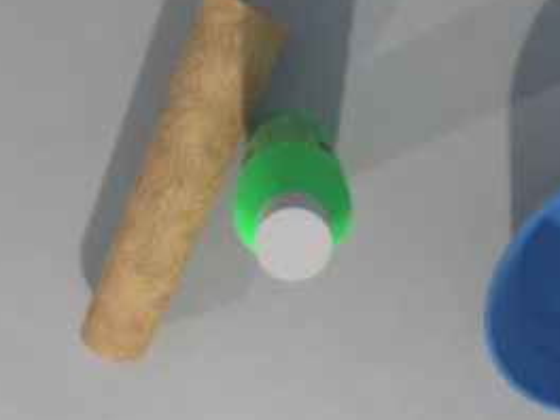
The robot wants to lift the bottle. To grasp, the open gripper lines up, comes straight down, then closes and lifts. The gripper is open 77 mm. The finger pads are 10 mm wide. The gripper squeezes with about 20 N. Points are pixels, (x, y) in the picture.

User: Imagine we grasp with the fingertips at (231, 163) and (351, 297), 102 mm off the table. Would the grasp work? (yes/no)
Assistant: yes
